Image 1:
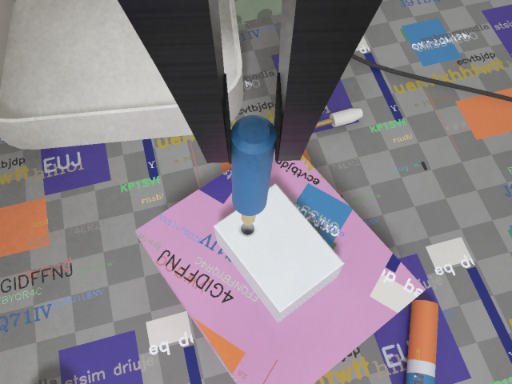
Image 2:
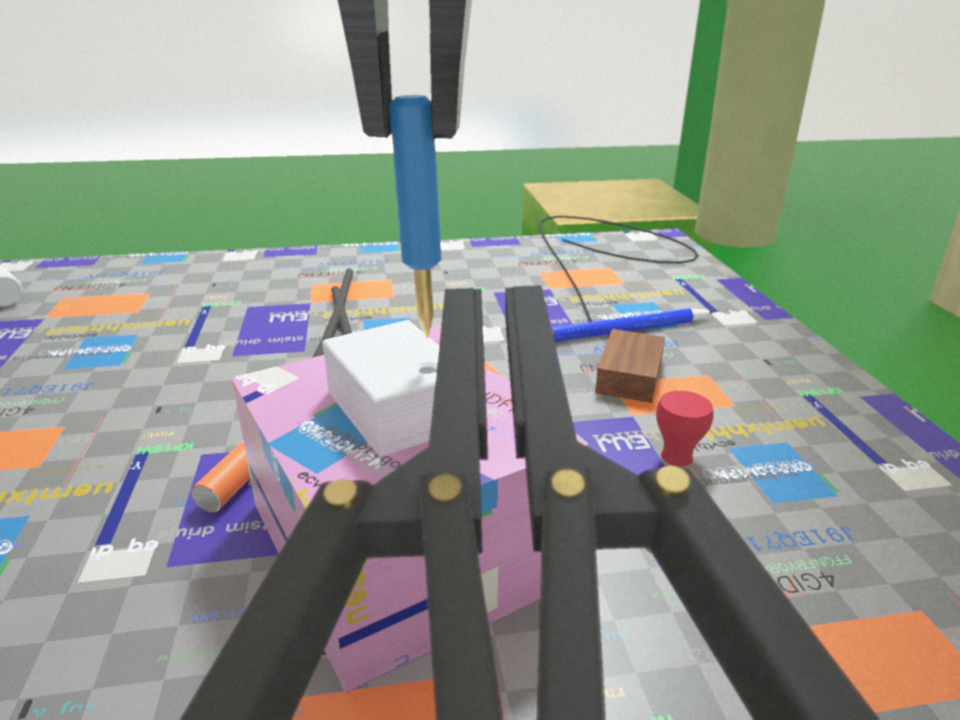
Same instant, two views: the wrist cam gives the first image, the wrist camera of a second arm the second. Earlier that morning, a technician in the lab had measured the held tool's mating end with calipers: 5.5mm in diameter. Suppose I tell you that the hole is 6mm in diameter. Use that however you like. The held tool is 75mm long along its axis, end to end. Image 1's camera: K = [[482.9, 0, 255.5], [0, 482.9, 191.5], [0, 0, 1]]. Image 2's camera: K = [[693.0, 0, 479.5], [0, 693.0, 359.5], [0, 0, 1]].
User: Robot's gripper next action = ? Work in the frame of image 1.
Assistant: Swing the held tool's top 2° to the left and 2° further from the camera, pivoting on its tip. Move the held tool 2.9 mm further from the camera. Then guide it straight in.
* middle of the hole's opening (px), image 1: (247, 227)
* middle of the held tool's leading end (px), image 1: (247, 225)
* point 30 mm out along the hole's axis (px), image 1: (246, 197)
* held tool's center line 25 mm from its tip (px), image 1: (249, 202)
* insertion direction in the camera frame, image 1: [0.00, 0.44, 0.90]
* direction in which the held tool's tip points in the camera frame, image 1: [-0.04, 0.41, 0.91]
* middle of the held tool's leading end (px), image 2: (427, 338)
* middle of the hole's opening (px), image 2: (427, 367)
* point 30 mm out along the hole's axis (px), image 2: (424, 283)
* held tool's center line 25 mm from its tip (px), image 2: (422, 265)
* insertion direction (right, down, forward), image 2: [-0.01, 0.88, 0.48]
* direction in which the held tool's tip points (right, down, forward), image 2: [0.03, 0.90, 0.44]
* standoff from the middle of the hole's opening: 9.5 mm
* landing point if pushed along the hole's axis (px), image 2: (427, 363)
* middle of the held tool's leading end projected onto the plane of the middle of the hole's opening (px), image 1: (248, 233)
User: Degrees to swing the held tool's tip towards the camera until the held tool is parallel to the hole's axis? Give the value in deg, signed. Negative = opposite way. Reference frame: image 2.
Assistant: -2
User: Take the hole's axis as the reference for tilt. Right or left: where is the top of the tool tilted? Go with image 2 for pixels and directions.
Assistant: left
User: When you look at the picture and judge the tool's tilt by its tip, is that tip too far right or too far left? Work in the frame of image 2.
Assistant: The tip is too far right.
